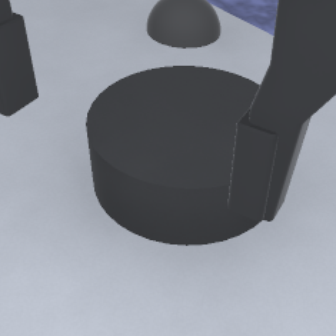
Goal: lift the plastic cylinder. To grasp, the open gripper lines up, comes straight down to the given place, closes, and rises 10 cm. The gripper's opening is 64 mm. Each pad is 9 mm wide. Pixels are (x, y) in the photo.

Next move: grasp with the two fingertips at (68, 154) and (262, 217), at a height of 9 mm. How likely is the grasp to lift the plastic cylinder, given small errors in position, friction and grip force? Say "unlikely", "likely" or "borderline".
borderline
